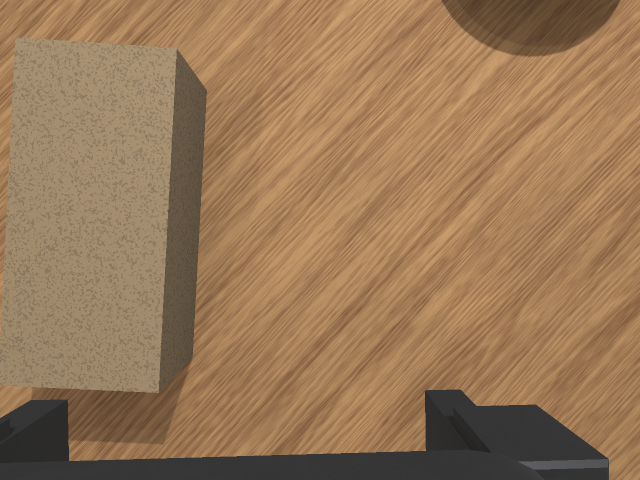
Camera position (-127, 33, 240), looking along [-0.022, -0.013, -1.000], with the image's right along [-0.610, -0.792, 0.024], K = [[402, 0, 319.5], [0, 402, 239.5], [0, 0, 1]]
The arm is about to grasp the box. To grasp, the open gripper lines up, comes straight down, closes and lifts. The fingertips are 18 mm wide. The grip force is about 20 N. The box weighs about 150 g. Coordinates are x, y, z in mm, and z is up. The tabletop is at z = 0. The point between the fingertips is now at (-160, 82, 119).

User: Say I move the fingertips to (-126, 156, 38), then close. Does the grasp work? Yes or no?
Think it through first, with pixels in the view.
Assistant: Open fingertips: (6, 386) and (221, 381)
Their height above the table: 38 mm
Way in: clear.
The fingers overlap it by 16 mm from their tips.
Width at the pads: 72 mm
Once gripped, the pads press on it head-on.
Weight: about 150 g
Center of mass: (115, 219), 78 mm horizontally from the middle of where it's gripped
The pads can hold that.
Answer: Yes

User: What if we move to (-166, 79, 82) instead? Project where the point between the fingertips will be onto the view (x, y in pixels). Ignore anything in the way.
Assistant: (279, 387)
